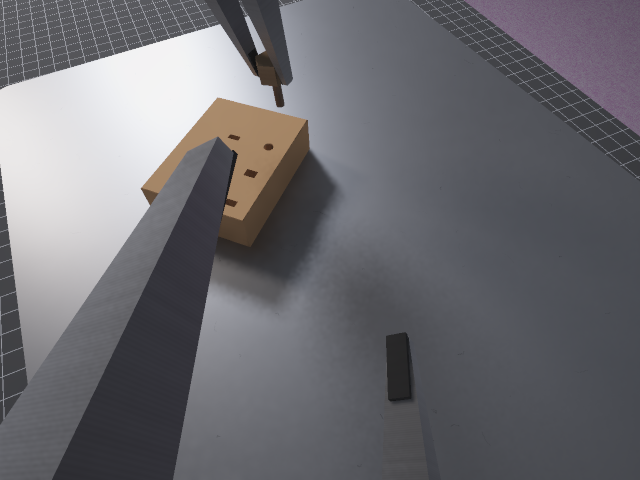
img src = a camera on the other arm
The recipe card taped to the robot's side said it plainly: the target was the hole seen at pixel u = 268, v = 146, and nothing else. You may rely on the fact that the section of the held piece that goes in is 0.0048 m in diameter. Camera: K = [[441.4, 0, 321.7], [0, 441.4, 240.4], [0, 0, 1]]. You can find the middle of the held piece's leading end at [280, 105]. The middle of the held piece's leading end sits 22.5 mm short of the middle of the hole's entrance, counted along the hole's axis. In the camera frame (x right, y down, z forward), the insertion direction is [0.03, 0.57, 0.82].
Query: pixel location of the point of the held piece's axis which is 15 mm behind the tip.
[275, 80]
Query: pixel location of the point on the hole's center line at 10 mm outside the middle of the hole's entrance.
[266, 133]
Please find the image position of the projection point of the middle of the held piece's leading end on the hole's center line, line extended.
[263, 116]
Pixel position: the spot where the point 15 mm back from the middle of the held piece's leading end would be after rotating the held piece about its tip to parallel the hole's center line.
[277, 81]
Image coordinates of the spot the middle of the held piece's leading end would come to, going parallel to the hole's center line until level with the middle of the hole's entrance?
[284, 135]
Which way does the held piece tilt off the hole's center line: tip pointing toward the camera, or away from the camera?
Toward
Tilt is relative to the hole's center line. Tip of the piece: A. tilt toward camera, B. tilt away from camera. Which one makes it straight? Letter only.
B
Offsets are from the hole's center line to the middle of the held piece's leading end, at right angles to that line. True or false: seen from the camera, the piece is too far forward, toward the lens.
False
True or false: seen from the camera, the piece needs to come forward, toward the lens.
True
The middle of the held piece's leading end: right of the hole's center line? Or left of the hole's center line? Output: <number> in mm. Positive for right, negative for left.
+10
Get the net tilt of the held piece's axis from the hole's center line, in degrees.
6
